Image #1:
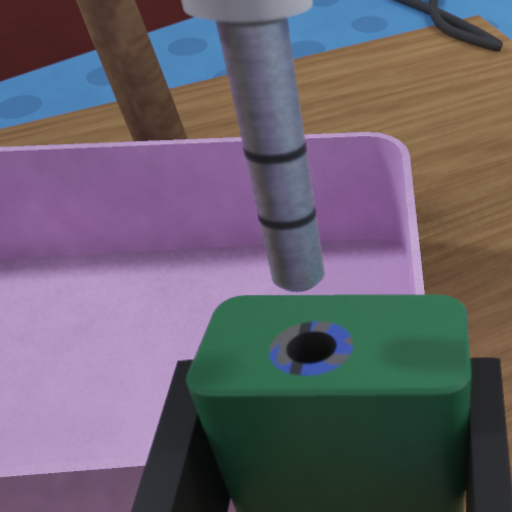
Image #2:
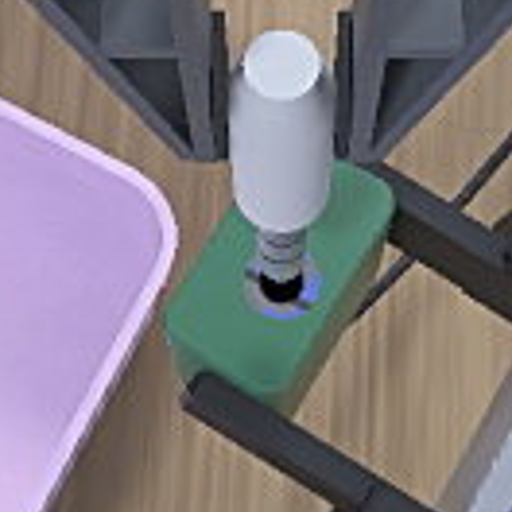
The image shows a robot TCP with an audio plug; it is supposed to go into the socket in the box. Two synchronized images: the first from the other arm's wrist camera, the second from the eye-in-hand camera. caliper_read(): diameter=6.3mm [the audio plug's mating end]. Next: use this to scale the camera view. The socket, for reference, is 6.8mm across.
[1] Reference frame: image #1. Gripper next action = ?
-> It's lined up and straight, so push it straight in.
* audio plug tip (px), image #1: [299, 281]
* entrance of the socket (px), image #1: [311, 347]
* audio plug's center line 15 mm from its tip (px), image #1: [278, 164]
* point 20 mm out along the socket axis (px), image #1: [287, 213]
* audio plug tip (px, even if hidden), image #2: [281, 260]
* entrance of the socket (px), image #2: [281, 281]
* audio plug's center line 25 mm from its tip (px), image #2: [281, 201]
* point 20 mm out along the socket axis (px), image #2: [281, 240]
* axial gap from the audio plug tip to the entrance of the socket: 1.07 cm
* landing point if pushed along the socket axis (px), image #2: [281, 281]
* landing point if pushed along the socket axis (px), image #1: [311, 347]
